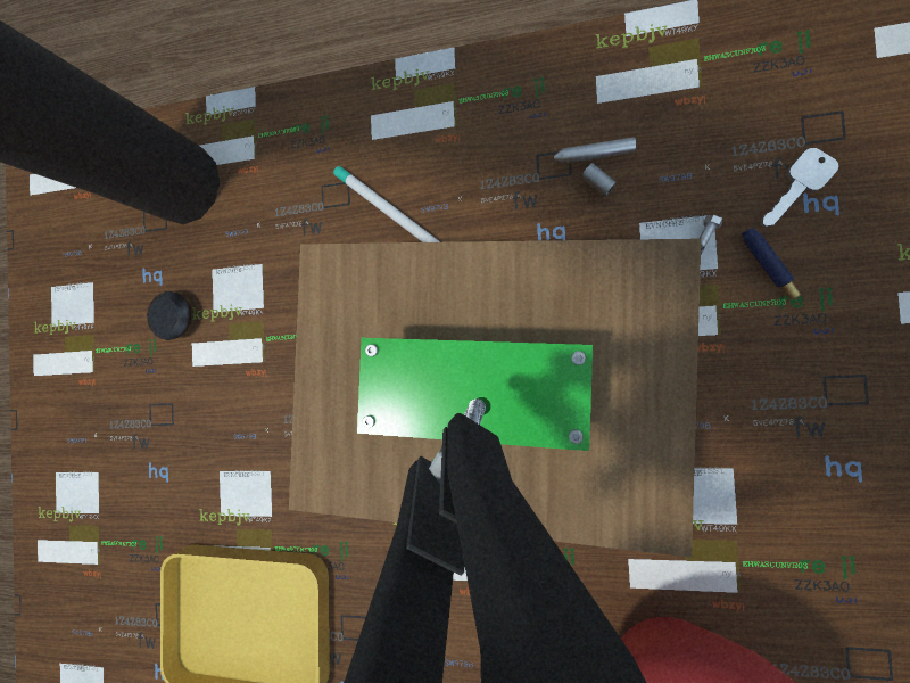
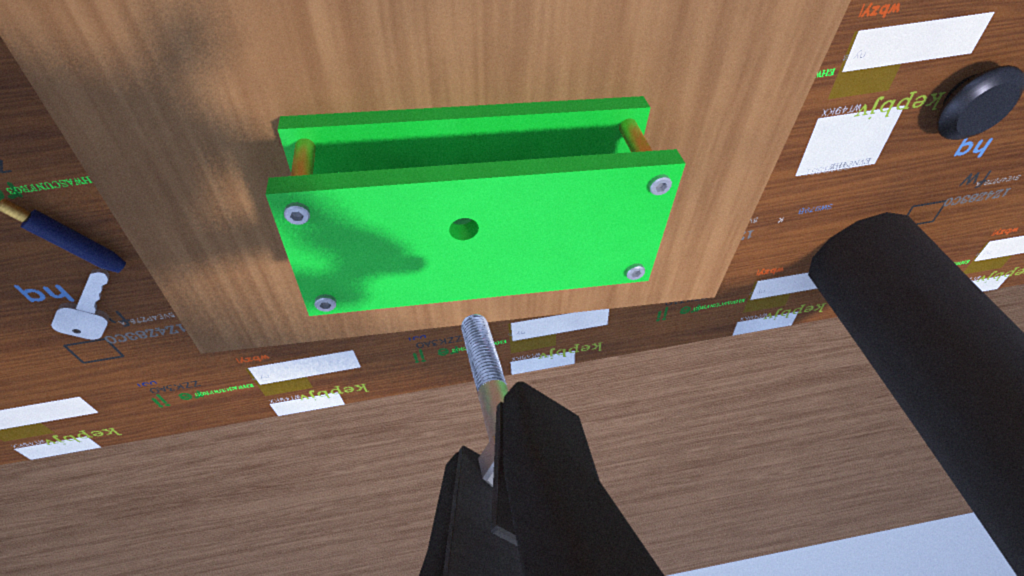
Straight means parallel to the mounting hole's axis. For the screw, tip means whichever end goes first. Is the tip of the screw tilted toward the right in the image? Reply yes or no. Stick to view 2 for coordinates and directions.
no

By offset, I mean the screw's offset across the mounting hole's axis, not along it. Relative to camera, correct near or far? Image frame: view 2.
Near

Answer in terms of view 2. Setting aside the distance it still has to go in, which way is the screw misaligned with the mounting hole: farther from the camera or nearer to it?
Farther

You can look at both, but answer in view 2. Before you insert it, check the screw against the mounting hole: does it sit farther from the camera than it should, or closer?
Farther

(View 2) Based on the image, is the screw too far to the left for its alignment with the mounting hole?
Yes

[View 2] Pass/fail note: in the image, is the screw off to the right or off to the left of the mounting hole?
Off to the left

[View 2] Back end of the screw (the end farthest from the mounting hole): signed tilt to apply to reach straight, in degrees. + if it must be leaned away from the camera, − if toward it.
15°

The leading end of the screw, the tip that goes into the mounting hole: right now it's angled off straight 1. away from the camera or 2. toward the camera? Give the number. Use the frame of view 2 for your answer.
1
